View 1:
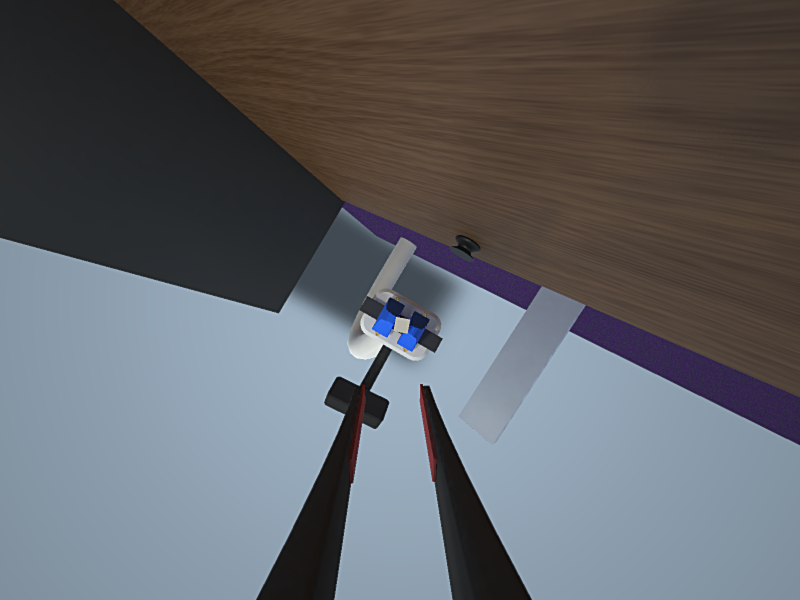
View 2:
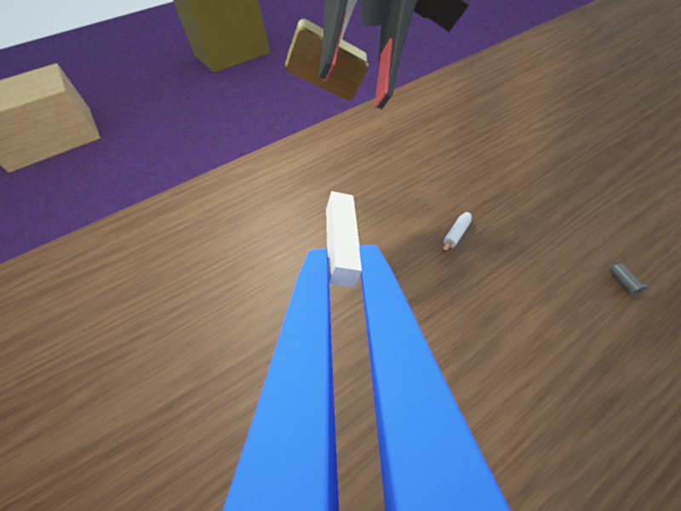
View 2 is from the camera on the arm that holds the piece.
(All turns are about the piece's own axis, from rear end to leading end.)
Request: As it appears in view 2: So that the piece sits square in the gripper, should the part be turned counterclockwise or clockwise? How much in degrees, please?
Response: counterclockwise, 19 deg

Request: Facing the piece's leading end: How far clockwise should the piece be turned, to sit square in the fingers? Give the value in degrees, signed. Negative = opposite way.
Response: +19

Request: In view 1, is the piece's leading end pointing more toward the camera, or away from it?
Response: toward
